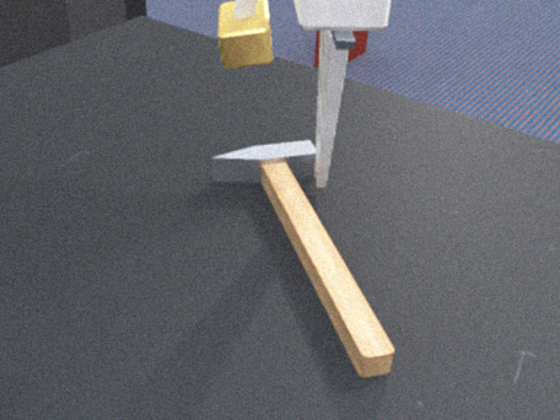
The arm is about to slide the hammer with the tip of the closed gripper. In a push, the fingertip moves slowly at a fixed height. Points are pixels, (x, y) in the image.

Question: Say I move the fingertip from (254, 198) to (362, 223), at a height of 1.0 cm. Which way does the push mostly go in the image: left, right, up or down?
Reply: right

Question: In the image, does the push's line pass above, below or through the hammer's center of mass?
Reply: Below it

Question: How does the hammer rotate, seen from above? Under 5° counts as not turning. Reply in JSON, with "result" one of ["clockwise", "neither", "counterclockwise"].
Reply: {"result": "counterclockwise"}
